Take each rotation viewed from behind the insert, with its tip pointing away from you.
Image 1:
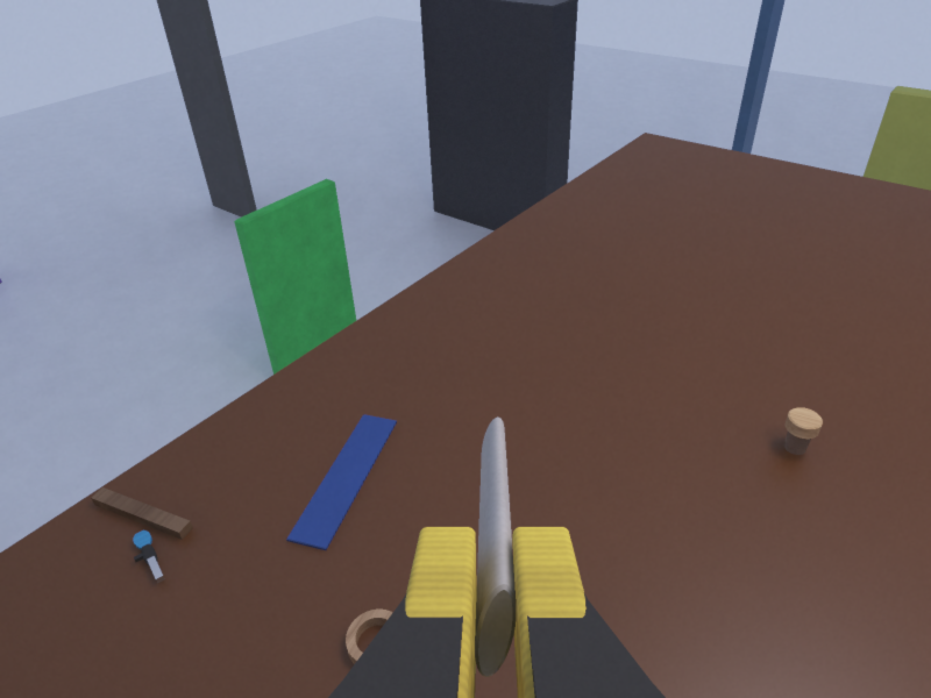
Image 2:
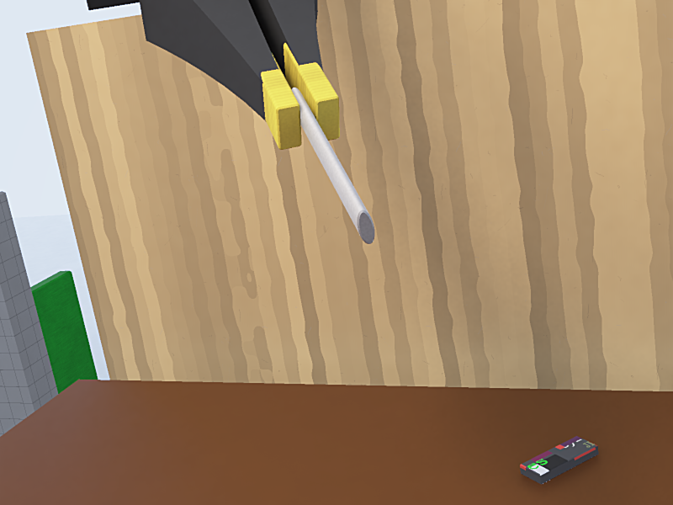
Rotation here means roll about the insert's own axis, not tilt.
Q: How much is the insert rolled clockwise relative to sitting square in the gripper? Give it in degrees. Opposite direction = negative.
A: 12
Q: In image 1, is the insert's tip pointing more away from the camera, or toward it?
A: Away
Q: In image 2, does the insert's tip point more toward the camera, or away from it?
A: Toward
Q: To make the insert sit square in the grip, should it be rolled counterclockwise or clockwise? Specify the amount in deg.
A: 12° counterclockwise
